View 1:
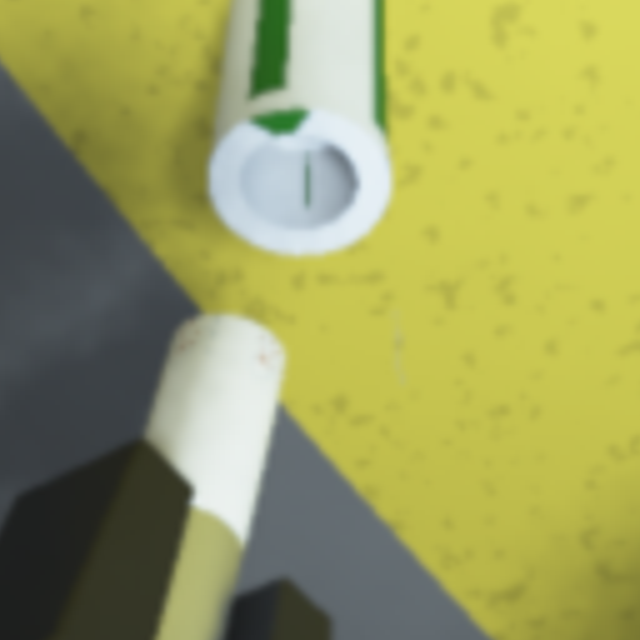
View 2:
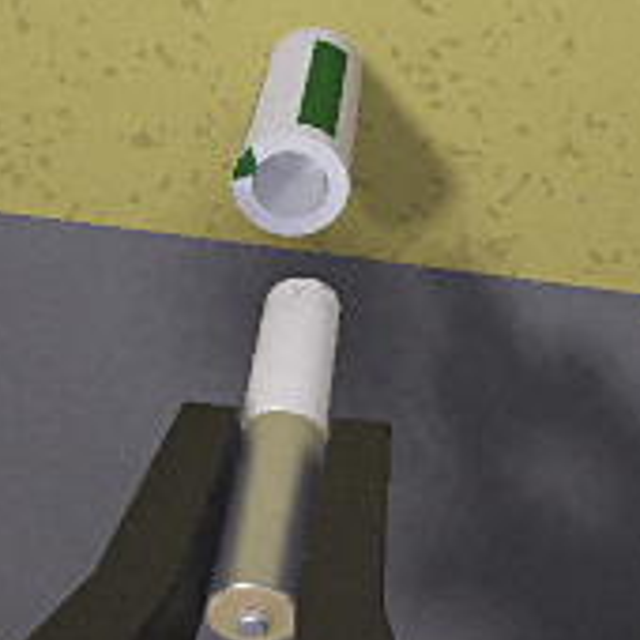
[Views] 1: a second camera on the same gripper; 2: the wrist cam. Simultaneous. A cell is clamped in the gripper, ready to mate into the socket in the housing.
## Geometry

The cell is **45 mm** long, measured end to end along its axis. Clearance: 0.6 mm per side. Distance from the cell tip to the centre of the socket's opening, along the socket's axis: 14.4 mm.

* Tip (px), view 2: [303, 304]
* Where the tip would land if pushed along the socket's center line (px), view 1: [237, 255]
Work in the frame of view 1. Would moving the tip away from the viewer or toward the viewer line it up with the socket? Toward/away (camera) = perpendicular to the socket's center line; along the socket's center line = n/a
Toward
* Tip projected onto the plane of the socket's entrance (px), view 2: [312, 245]
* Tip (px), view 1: [229, 351]
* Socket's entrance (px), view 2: [290, 185]
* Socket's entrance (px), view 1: [299, 183]
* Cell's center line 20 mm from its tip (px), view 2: [284, 423]
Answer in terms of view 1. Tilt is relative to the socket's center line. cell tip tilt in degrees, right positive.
7
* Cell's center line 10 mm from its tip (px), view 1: [208, 431]
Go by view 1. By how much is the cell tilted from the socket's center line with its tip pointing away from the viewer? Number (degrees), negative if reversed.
-5
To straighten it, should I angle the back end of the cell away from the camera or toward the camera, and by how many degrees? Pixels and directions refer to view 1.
Toward the camera, 5 degrees
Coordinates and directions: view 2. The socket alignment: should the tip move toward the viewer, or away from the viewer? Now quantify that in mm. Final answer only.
10 mm toward
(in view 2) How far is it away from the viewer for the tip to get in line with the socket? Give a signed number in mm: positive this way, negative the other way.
-10
